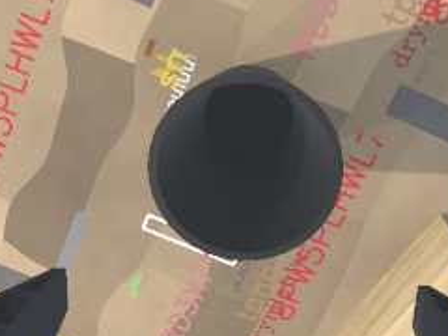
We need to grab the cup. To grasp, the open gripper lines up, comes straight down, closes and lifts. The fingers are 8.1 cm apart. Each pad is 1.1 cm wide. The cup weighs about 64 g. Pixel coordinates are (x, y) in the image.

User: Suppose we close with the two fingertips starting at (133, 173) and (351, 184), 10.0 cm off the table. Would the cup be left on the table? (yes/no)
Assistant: yes
